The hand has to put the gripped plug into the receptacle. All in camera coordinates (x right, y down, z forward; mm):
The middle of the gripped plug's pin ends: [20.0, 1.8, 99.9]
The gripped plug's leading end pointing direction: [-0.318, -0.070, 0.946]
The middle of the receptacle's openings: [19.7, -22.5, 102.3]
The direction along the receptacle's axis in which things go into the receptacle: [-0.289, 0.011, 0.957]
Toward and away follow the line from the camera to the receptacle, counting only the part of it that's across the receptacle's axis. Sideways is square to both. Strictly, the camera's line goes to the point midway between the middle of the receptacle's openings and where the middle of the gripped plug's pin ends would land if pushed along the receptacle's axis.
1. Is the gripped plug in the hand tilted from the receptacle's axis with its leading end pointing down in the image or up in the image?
up

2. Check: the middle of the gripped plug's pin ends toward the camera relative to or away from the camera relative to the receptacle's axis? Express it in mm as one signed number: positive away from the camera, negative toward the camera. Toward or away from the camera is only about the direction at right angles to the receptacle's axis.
-6

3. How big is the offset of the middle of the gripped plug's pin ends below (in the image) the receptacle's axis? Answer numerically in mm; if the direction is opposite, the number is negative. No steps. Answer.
24

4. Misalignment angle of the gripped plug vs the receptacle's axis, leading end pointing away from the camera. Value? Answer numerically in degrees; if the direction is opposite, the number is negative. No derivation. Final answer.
-1
